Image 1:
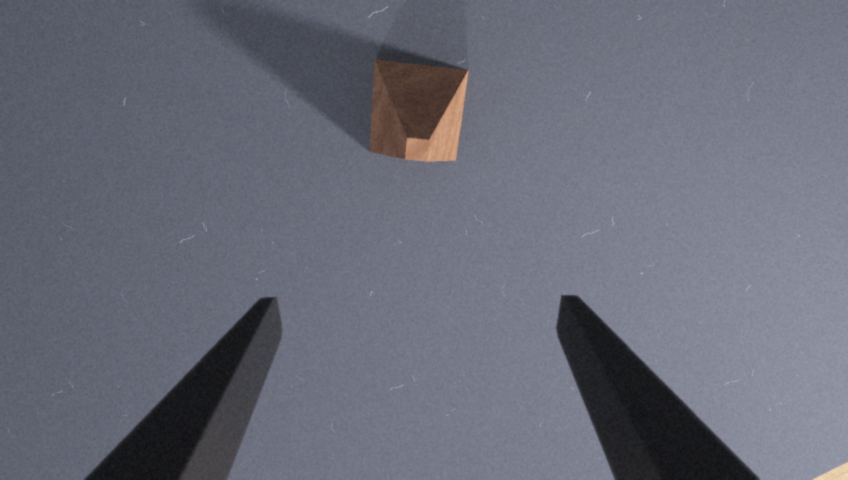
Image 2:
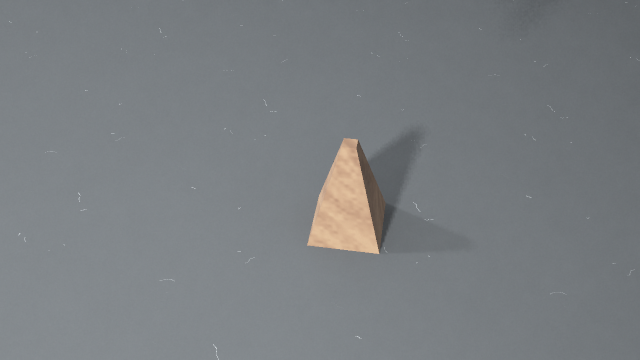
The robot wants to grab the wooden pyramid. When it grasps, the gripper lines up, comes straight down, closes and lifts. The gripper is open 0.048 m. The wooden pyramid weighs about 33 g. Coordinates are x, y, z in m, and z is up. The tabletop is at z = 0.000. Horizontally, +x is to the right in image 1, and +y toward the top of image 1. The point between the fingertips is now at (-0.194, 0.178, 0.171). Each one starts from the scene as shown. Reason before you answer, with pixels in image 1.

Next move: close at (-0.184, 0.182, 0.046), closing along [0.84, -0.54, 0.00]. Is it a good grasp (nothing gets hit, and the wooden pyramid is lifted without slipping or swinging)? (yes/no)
Open fingertips: (392, 88) and (490, 153)
Their height above the table: 0.046 m
Way in: clear.
The fingers overlap it by 0.018 m from their tips.
They only catch its edge, so the first finger pushes it aside.
Answer: no

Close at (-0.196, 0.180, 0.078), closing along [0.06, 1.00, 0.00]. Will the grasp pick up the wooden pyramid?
Open fingertips: (410, 213) and (416, 77)
Their height above the table: 0.078 m
Way in: clear.
Between the pads: nothing. They close 0.012 m short of it.
Answer: No

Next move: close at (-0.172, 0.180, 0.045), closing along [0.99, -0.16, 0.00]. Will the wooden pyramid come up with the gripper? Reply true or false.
Open fingertips: (413, 118) and (528, 136)
Their height above the table: 0.045 m
Way in: a finger hits the wooden pyramid at (411, 140).
Answer: false

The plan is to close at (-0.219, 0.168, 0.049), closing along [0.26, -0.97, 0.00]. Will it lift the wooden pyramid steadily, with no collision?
Open fingertips: (337, 101) and (374, 210)
Their height above the table: 0.049 m
Way in: clear.
Between the pads: nothing. They close 0.010 m to the side of it.
Answer: No
